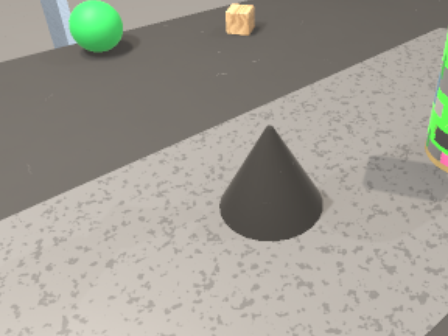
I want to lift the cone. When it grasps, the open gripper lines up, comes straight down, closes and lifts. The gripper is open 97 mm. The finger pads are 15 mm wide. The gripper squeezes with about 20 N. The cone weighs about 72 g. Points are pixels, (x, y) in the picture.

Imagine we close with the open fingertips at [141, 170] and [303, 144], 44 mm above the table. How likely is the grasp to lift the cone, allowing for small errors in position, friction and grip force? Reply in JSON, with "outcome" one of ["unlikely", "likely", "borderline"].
{"outcome": "borderline"}
